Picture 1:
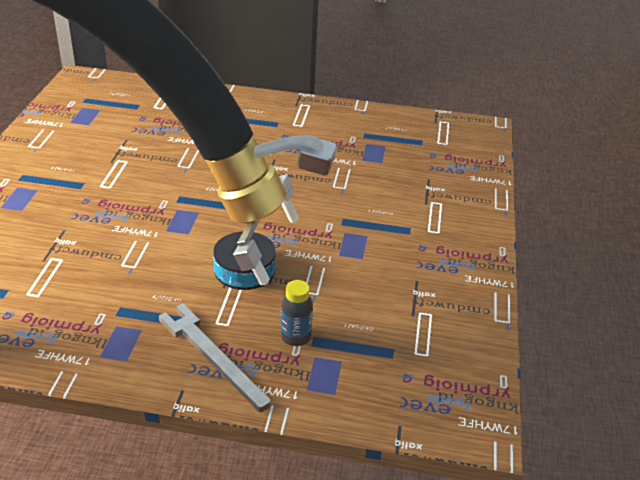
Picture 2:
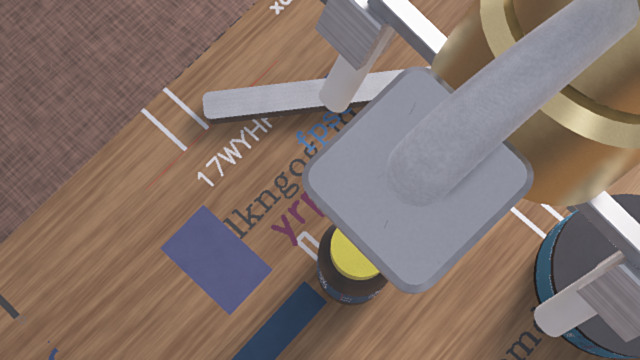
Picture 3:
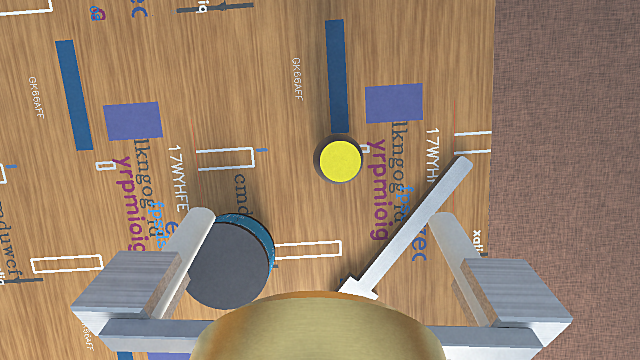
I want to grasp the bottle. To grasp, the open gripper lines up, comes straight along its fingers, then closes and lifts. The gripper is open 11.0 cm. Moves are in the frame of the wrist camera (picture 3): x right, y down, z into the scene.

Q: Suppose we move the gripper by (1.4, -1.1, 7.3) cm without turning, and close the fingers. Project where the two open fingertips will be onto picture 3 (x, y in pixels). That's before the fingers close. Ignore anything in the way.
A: (270, 188) and (405, 190)

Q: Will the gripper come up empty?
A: Yes
